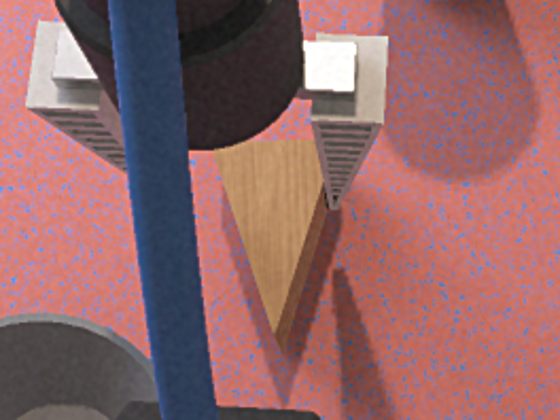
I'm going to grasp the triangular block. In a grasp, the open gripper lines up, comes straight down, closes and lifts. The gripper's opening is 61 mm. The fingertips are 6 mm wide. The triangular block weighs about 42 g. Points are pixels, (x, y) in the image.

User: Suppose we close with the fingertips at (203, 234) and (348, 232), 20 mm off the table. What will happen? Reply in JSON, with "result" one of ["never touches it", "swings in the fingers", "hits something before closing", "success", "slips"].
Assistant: {"result": "success"}
